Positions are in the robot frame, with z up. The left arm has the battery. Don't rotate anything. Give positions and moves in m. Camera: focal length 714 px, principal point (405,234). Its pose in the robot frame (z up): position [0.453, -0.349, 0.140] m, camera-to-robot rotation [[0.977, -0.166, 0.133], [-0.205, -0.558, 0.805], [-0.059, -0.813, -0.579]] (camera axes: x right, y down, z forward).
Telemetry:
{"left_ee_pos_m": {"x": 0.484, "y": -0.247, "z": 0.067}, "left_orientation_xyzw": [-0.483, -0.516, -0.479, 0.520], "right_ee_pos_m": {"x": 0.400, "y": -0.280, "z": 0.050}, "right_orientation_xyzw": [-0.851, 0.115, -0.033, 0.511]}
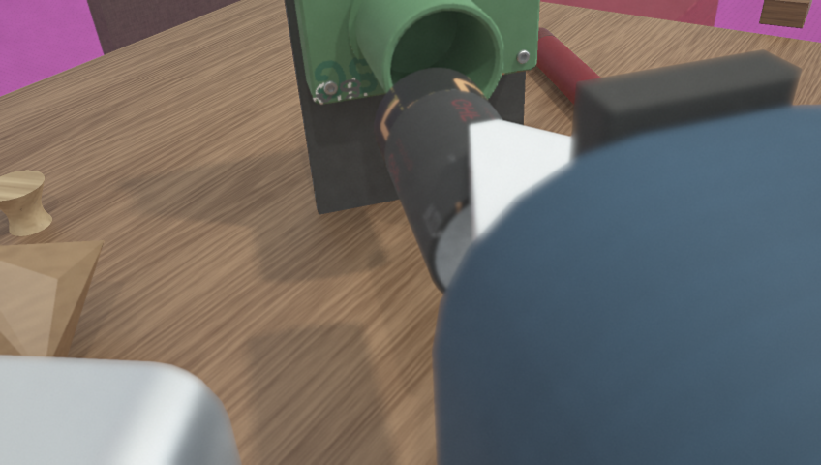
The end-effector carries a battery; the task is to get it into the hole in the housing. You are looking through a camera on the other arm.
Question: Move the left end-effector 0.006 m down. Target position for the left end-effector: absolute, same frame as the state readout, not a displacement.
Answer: {"x": 0.484, "y": -0.247, "z": 0.061}
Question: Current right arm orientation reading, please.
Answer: [-0.851, 0.115, -0.033, 0.511]
